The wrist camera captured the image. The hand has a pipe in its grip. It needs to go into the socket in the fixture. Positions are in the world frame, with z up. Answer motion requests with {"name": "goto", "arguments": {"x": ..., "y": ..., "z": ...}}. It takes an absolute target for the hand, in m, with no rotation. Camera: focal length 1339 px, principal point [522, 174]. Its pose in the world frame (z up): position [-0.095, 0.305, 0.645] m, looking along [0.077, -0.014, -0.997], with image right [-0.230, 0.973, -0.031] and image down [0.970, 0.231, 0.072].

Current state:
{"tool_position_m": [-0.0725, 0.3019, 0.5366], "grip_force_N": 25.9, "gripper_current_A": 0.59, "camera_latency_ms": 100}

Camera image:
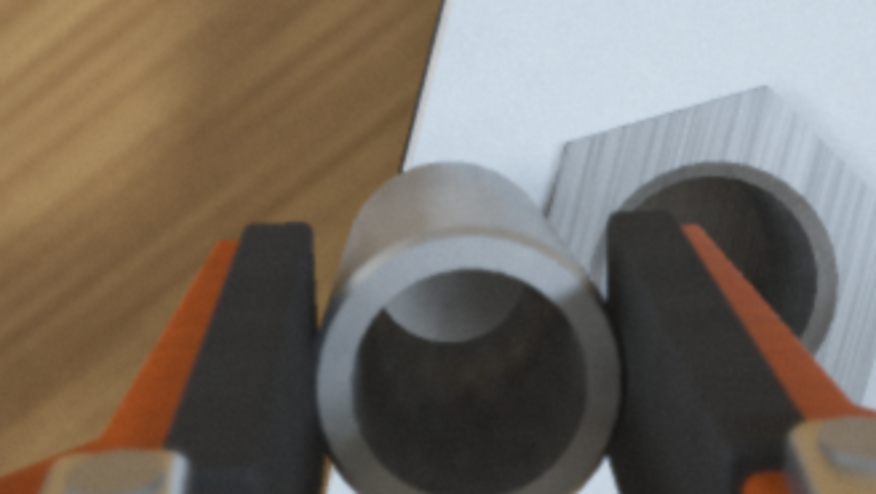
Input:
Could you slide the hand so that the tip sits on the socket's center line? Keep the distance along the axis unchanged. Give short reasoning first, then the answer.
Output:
Now at [-0.0725, 0.3019, 0.5366]
Move by [-0.0037, 0.0302, -0.0035]
x: -0.0725 - 0.0037 = -0.0762
y: 0.3019 + 0.0302 = 0.3321
z: 0.5366 - 0.0035 = 0.5331
So: {"name": "goto", "arguments": {"x": -0.0762, "y": 0.3321, "z": 0.5331}}
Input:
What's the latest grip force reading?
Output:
25.9 N
